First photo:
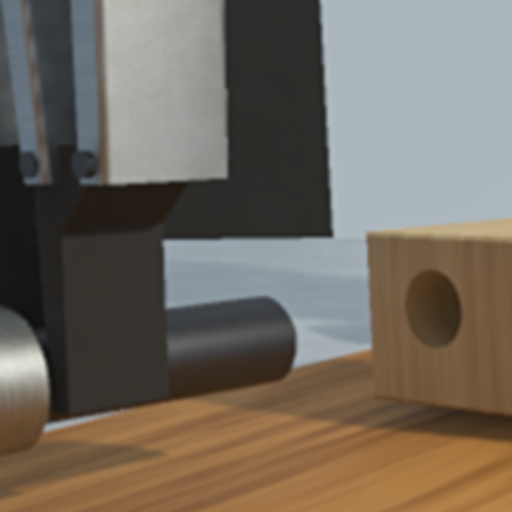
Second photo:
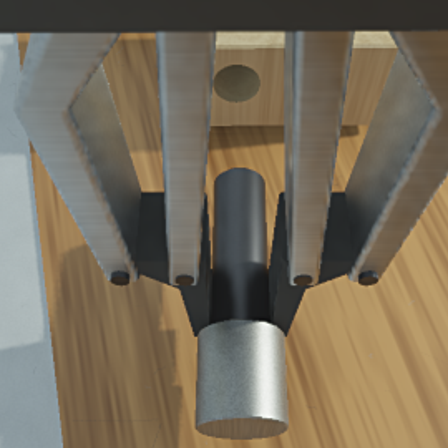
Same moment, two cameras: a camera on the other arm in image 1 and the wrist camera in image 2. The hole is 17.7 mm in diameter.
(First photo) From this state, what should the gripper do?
Shift the held part 1.0 mm up in the image and 0.5 mm away from the camera. Then slide it straight in.
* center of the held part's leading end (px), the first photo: [275, 338]
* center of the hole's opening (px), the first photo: [433, 309]
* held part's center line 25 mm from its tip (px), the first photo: [169, 354]
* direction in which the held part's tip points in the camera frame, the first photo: [0.63, -0.14, 0.77]
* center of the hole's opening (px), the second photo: [236, 84]
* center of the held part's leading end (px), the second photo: [239, 180]
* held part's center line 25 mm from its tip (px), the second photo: [239, 243]
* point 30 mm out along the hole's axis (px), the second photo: [237, 146]
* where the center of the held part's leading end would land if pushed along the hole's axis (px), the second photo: [238, 86]
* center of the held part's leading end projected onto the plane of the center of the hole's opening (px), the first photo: [435, 313]
